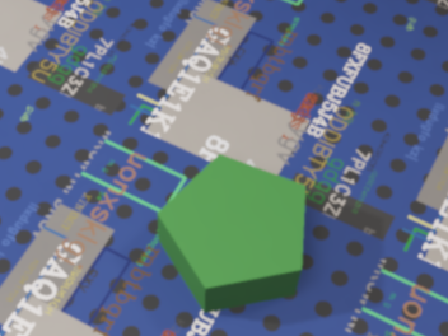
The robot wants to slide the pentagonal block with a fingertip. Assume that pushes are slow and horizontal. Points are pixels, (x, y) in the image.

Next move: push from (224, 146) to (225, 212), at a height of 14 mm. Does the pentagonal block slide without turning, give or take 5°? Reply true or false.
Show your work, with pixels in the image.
In the image, it goes mostly down.
The center of mass is at (236, 234).
The push's line passes left of the center of mass.
Pushing down, left of the center of mass, turns it counterclockwise.
Answer: false
